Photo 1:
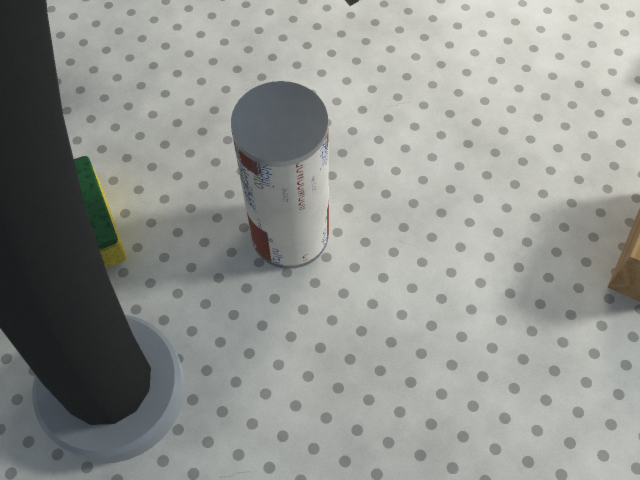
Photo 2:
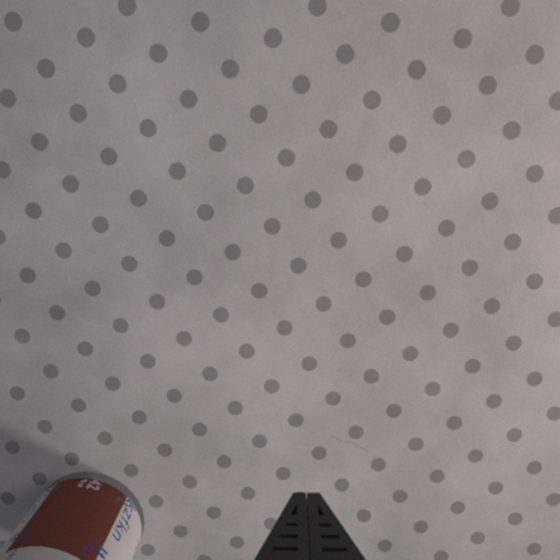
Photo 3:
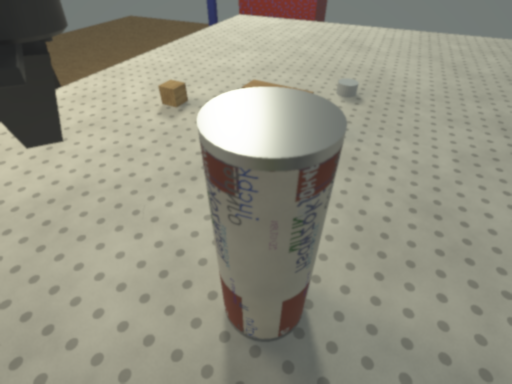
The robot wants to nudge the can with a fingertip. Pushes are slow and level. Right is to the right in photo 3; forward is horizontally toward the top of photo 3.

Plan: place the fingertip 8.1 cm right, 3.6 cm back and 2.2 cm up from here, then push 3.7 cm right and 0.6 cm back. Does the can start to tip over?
Yes
